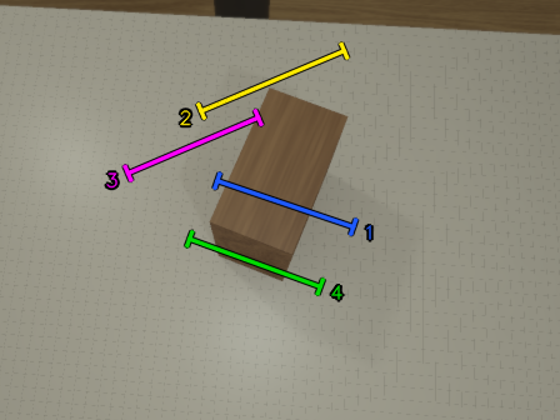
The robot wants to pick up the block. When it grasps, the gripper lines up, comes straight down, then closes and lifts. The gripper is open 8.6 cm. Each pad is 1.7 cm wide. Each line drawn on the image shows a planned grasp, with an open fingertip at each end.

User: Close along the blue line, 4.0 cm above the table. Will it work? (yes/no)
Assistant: yes
